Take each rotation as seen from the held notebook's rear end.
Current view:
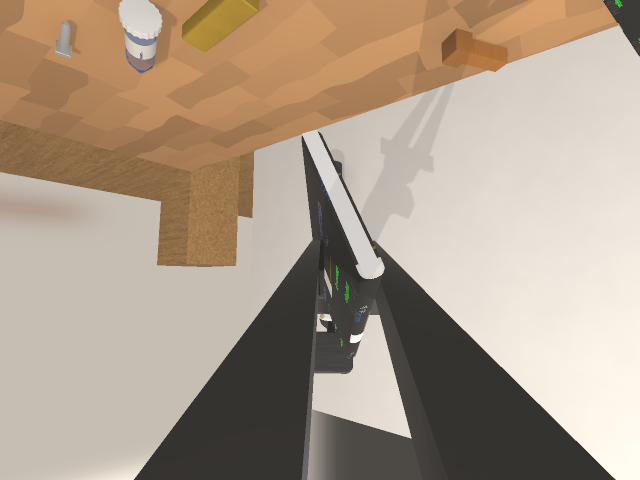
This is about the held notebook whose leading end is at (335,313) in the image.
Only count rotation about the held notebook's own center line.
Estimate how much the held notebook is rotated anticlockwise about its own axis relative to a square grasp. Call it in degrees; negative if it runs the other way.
19.7
